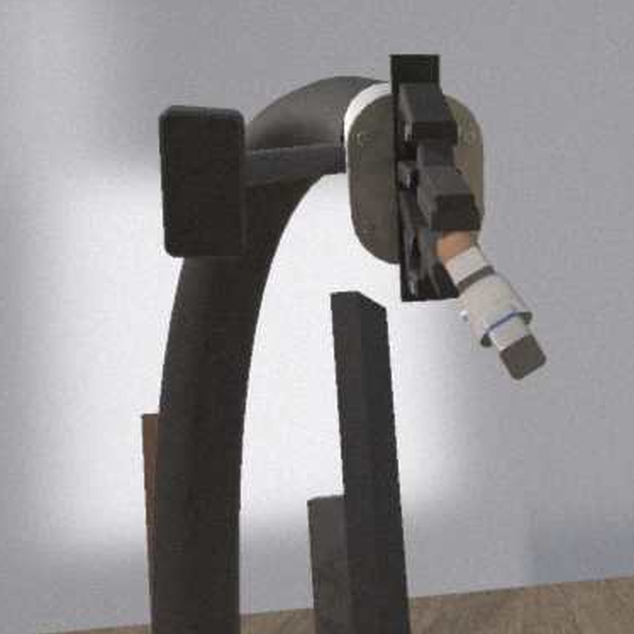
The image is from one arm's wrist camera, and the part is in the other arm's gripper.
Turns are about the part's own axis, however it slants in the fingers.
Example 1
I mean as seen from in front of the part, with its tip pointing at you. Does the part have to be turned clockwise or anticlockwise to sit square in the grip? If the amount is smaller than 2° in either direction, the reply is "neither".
Clockwise

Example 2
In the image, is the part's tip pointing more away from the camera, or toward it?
Toward

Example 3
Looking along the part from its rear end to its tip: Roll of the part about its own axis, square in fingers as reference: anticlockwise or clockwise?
Clockwise

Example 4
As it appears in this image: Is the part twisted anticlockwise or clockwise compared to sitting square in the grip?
Anticlockwise
